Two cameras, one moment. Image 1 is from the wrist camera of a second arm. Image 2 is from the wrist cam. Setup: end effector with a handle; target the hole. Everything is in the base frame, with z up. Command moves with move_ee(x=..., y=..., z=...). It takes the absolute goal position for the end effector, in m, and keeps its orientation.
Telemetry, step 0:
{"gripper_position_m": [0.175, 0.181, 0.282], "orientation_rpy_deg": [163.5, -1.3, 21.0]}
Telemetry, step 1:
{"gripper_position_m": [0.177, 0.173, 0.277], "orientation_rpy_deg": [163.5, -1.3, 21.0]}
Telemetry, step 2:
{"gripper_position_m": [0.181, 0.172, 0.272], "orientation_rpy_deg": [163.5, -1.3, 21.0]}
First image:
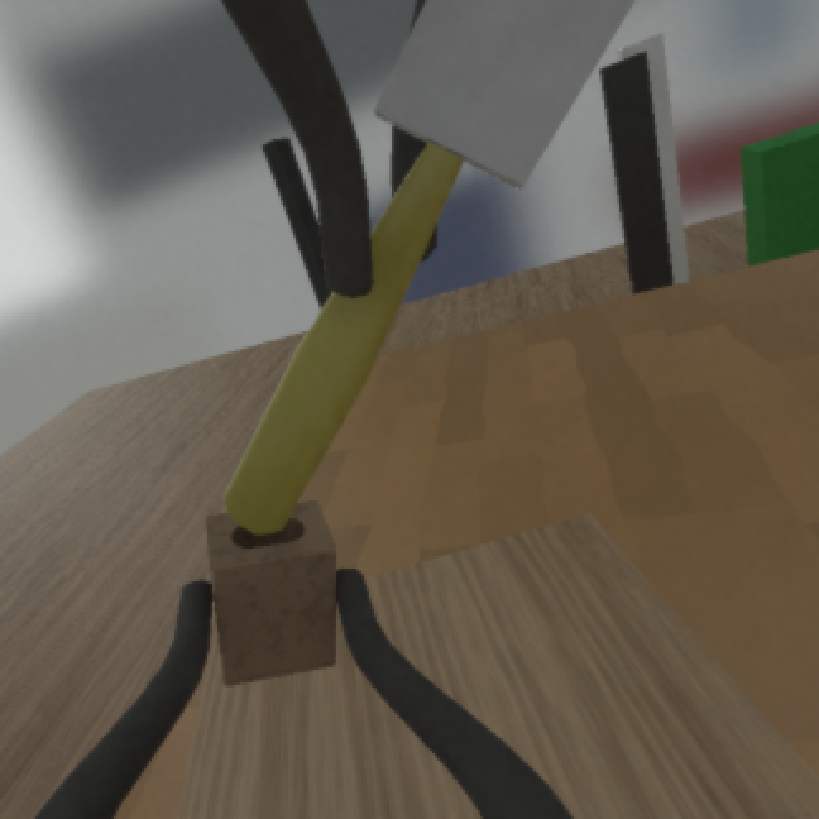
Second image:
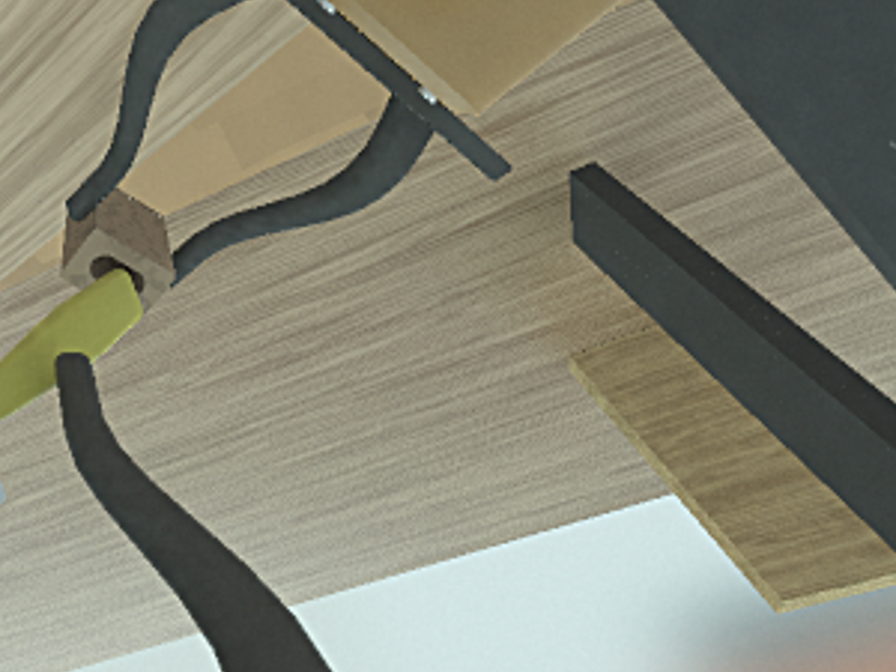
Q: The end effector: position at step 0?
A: [0.175, 0.181, 0.282]

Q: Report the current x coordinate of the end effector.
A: 0.181 m
